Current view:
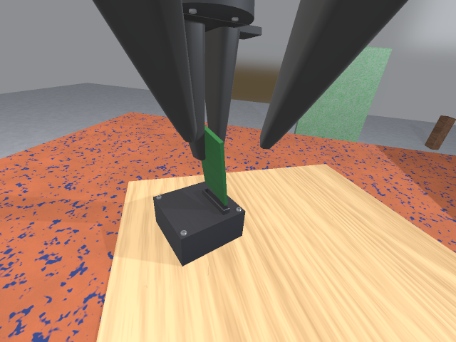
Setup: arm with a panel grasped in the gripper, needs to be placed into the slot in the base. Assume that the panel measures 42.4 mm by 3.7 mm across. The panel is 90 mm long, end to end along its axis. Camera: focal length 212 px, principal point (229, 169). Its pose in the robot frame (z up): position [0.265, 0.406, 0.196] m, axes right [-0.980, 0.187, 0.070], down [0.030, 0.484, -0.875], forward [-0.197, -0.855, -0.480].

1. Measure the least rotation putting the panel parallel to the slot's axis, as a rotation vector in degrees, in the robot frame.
[17, -9, 0]

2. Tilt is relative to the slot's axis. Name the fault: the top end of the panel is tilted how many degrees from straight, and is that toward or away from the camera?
19 degrees toward the camera

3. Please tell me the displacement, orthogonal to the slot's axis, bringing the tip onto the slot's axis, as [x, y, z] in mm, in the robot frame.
[0.1, -0.3, 0.0]

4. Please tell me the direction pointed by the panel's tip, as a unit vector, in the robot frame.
[-0.15, -0.30, -0.94]

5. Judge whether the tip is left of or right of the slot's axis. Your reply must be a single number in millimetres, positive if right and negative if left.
0.2

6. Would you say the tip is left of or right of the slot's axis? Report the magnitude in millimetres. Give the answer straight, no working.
right, 0.2 mm

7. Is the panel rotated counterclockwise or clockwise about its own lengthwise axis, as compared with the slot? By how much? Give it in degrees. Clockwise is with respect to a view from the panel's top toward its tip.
0°

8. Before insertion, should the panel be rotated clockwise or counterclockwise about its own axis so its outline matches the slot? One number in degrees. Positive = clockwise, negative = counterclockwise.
0

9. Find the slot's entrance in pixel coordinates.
(215, 198)

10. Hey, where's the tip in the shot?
(215, 192)

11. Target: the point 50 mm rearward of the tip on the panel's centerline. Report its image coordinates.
(212, 162)

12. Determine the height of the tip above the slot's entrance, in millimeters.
8.0 mm

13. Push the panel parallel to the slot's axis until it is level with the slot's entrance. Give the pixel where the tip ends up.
(215, 198)
